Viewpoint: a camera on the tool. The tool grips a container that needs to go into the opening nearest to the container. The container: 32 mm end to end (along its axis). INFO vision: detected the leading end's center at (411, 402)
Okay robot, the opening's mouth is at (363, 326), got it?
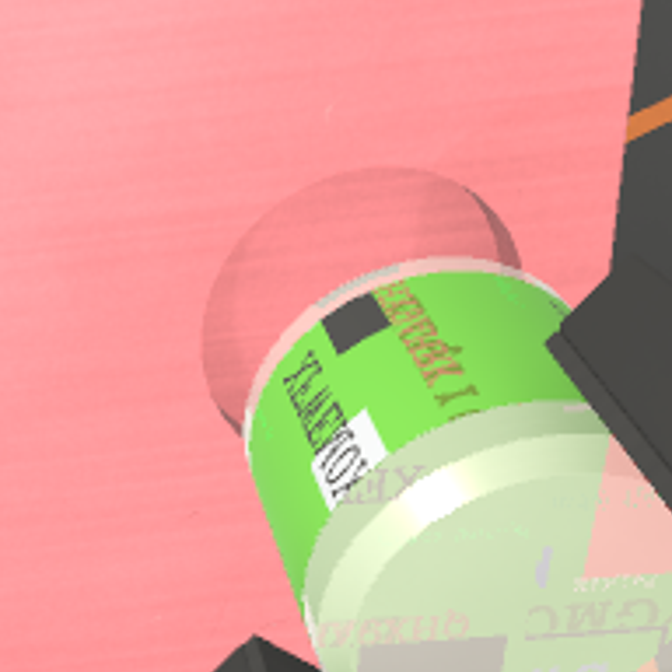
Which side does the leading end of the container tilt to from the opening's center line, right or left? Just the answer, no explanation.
Right
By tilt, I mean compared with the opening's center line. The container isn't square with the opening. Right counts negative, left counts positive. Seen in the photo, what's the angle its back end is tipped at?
4°
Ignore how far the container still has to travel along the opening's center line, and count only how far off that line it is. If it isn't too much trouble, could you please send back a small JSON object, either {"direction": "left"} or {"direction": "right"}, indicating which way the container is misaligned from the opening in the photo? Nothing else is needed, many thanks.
{"direction": "left"}
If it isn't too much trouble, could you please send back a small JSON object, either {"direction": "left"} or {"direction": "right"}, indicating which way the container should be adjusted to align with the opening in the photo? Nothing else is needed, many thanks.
{"direction": "right"}
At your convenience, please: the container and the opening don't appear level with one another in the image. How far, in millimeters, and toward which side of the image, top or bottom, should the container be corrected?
Toward the bottom, 4.6 mm
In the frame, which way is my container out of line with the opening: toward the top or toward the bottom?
top
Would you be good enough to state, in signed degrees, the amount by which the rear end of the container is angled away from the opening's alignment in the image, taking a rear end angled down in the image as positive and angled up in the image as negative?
+6°
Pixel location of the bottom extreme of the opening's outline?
(343, 472)
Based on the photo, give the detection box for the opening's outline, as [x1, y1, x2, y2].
[202, 166, 524, 472]
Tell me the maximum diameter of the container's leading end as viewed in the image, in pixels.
312 px
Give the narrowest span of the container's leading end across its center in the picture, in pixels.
243 px
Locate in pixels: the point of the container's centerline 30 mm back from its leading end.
(528, 609)
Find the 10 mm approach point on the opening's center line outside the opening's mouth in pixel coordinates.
(395, 361)
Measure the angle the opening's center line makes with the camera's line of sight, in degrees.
30 deg
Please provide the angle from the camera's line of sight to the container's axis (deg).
36 deg
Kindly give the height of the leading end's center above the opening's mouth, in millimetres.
29.6 mm
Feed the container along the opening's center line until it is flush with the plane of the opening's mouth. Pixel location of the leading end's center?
(311, 289)
